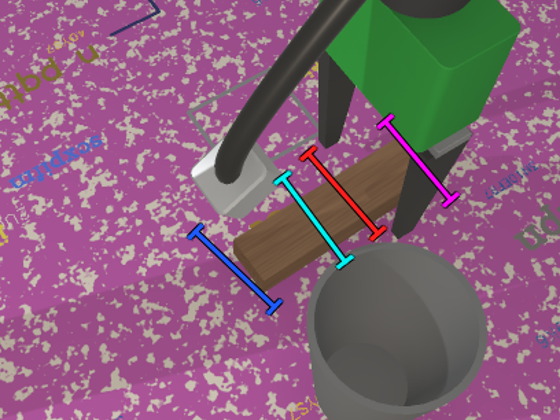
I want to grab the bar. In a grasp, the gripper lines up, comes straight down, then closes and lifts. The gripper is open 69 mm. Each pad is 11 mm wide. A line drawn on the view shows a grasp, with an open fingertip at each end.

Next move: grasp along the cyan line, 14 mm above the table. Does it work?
Yes.
